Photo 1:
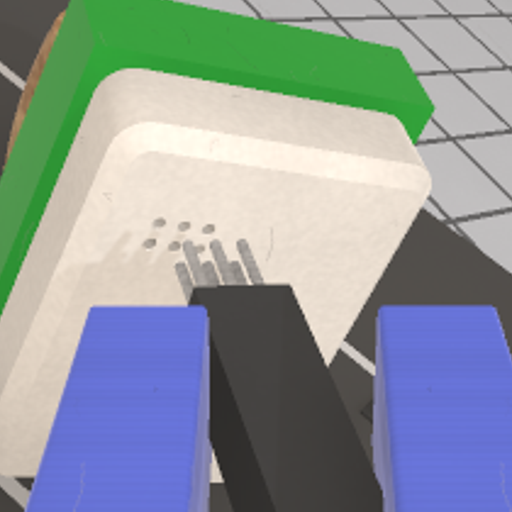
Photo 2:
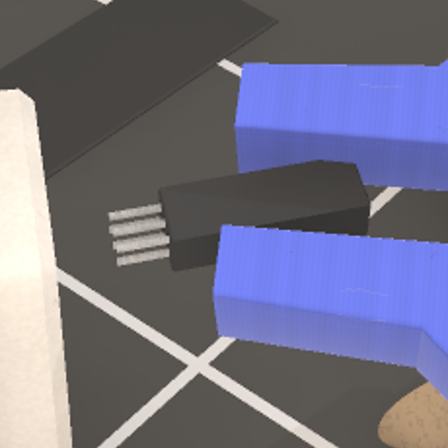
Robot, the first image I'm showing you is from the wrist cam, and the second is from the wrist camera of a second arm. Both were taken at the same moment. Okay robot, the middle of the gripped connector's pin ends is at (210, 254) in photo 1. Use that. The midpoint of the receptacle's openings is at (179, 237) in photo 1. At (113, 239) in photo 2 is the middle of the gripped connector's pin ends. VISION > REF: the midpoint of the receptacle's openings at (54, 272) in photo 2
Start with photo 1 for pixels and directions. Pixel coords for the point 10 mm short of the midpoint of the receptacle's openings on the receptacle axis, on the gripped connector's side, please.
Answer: (203, 316)

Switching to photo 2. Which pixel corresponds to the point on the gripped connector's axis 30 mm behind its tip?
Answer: (347, 196)

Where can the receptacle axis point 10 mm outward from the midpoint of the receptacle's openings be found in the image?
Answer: (135, 261)

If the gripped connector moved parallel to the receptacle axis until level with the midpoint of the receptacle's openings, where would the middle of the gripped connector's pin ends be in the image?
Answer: (52, 247)

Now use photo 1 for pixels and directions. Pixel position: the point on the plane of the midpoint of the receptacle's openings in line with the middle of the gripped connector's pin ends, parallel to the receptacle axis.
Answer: (192, 198)

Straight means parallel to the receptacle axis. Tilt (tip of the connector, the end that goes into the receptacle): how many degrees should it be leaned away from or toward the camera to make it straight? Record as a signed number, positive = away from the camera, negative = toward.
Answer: 2°

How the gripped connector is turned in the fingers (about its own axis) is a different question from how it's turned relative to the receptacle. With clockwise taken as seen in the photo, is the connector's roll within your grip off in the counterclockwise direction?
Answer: No

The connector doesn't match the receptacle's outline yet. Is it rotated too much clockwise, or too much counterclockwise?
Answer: It's rotated too much counterclockwise.

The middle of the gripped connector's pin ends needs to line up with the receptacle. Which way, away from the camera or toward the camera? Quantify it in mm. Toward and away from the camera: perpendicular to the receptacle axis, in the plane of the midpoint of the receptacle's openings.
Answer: away, 4.3 mm

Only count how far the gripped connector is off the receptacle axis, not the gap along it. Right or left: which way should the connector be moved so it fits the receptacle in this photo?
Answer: left

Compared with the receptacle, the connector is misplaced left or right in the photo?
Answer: Right

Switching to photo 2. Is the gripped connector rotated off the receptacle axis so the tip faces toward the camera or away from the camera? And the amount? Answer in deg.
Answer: toward, 2 degrees
